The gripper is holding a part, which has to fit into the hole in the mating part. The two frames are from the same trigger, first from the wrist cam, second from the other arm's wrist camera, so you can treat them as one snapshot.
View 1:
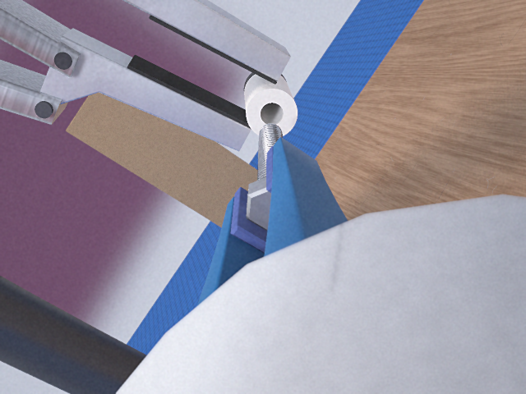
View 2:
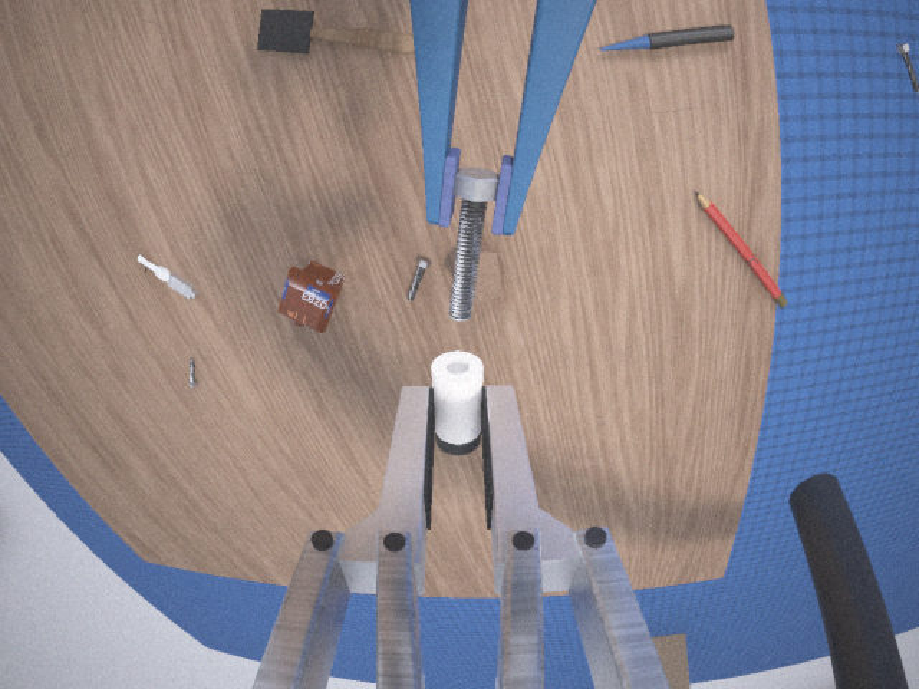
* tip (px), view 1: [270, 133]
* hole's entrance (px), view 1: [271, 114]
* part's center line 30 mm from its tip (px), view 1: [270, 191]
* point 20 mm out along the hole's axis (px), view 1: [277, 136]
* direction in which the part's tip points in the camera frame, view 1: [0.00, -0.50, 0.87]
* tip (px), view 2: [459, 315]
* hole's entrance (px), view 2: [457, 366]
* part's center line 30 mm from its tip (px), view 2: [474, 204]
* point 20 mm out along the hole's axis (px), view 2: [456, 305]
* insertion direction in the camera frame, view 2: [0.01, 0.81, 0.59]
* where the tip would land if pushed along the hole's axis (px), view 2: [460, 369]
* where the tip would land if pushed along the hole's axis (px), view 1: [266, 114]
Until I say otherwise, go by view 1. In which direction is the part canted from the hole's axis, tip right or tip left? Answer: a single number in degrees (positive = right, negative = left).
5
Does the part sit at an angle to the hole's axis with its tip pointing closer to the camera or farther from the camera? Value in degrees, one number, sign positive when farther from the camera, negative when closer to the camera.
-4
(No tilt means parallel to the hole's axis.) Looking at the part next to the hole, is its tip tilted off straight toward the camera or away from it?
Its tip is tilted off toward the camera.
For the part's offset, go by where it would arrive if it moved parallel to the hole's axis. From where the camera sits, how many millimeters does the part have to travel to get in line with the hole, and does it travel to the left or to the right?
1.5 mm, to the right
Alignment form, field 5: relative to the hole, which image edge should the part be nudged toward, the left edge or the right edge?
Right edge
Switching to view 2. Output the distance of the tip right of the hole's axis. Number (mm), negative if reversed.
0.8
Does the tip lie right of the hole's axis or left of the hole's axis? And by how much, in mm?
right, 0.8 mm
